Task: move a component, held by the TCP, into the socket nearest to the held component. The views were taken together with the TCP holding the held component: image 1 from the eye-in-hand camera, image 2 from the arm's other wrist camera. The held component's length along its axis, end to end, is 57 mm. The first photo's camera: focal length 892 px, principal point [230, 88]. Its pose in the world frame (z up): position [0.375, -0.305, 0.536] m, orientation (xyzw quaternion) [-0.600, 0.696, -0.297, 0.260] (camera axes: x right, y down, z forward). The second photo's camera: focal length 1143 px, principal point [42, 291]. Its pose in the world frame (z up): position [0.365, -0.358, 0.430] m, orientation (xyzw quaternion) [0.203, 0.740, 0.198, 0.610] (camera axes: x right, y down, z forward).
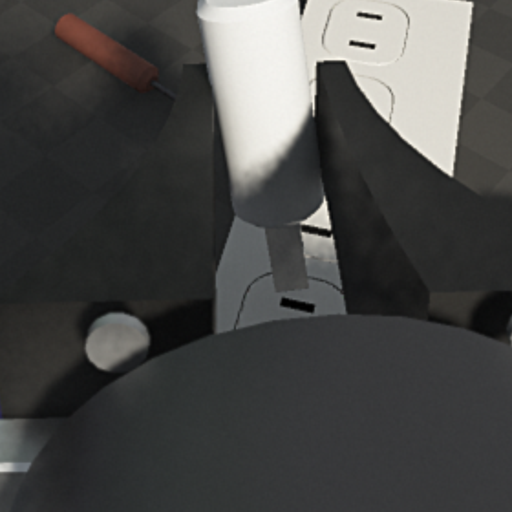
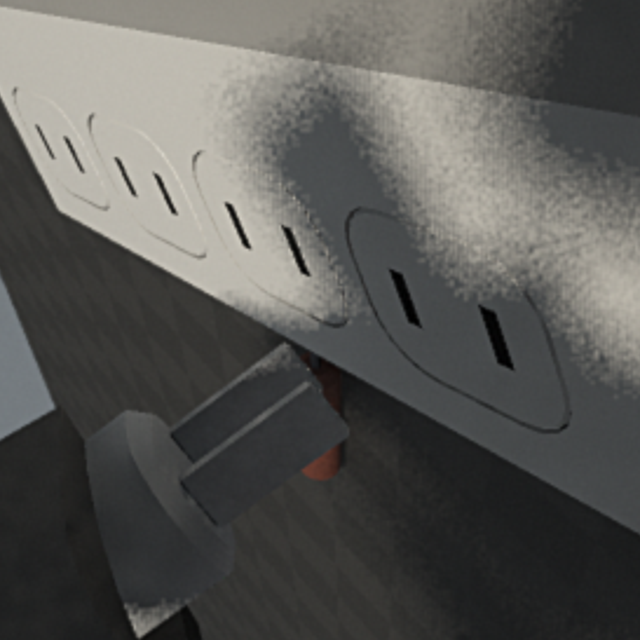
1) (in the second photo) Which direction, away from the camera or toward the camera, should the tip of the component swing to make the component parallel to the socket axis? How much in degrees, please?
21 degrees away

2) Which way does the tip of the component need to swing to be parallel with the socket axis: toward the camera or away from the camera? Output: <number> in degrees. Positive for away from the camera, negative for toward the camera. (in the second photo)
21

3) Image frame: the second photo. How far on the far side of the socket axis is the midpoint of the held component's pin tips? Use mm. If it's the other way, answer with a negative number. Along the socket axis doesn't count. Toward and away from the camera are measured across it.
6

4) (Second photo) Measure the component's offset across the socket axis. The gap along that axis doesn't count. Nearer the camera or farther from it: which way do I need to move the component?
Nearer the camera.

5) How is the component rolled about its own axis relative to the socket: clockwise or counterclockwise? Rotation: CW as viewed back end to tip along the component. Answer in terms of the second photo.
counterclockwise

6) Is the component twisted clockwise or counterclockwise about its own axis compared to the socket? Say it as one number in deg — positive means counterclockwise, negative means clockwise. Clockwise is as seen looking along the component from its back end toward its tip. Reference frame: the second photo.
17

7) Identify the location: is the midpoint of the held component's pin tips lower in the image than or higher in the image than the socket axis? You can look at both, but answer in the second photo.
higher

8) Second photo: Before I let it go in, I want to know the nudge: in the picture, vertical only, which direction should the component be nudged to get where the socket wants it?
Down
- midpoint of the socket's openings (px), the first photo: [290, 332]
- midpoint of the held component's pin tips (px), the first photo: [290, 268]
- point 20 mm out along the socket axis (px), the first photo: [295, 272]
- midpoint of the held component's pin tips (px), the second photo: [317, 384]
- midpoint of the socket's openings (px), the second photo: [448, 317]
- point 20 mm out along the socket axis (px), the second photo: [285, 434]
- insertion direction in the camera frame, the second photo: [0.82, -0.54, 0.18]
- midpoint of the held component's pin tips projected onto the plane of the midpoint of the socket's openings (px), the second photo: [414, 315]
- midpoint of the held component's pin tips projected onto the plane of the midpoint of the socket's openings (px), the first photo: [287, 305]

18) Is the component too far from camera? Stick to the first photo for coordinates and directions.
Yes
